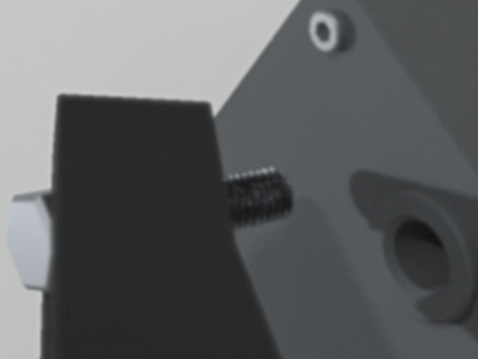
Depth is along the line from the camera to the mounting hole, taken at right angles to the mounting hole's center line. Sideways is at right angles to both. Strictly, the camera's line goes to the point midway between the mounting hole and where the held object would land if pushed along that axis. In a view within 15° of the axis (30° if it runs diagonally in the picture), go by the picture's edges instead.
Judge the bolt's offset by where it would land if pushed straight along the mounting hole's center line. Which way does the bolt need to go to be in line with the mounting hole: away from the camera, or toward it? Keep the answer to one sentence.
It needs to go toward the camera.
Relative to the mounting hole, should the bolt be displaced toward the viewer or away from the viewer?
Toward the viewer
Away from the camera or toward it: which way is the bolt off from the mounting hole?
away
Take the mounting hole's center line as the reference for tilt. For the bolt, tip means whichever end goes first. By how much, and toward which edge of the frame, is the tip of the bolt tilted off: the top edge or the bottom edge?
6.4° toward the bottom edge
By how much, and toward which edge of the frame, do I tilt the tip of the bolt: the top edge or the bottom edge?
6.4° toward the top edge
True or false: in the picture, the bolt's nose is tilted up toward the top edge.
False
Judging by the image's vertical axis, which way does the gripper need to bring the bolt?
Down
